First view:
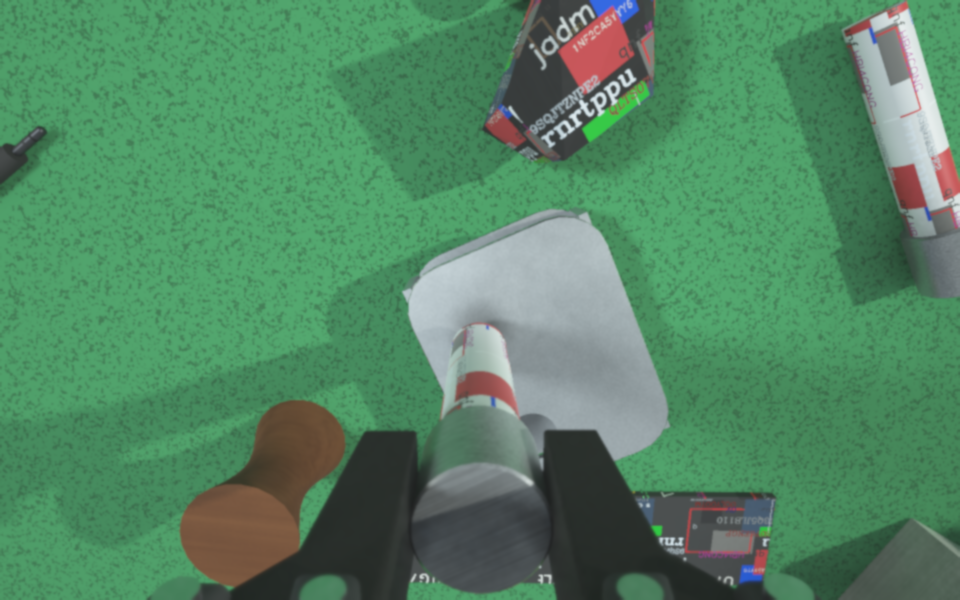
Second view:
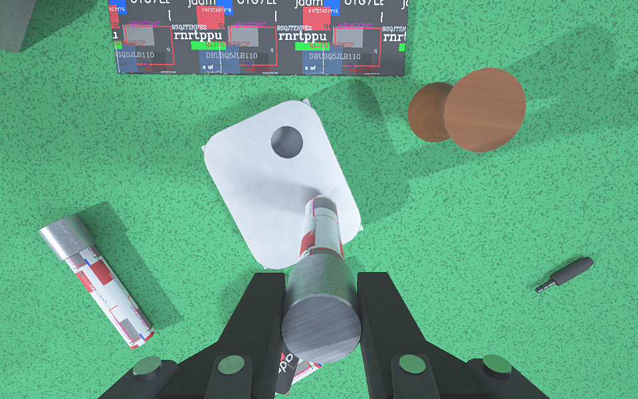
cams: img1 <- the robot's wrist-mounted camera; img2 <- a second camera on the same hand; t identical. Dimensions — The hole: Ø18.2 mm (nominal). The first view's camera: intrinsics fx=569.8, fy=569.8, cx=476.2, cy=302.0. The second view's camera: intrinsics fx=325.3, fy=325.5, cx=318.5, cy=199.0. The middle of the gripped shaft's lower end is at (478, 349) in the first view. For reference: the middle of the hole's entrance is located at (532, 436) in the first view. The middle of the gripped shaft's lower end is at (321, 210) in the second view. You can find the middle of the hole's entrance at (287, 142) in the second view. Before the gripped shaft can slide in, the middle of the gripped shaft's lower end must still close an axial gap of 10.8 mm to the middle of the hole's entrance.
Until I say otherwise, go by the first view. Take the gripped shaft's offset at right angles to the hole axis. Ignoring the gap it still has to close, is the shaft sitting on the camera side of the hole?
Yes
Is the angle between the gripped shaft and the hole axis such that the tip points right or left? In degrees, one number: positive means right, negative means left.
0
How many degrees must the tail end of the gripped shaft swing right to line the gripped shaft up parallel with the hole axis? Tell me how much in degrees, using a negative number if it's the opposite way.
0
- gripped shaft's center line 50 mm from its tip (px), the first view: (479, 408)
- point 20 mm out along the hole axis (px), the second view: (283, 145)
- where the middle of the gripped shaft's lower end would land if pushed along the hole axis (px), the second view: (321, 205)
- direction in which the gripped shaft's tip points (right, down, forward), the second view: [0.01, -0.29, 0.96]
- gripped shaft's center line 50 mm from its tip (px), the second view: (321, 249)
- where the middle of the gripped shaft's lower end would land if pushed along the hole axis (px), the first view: (478, 339)
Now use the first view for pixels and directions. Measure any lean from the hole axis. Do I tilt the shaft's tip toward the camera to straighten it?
Yes.
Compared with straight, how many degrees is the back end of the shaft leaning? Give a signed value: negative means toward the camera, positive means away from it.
-3°
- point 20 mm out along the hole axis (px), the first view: (538, 466)
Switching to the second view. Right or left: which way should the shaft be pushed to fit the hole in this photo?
It should be pushed to the left.
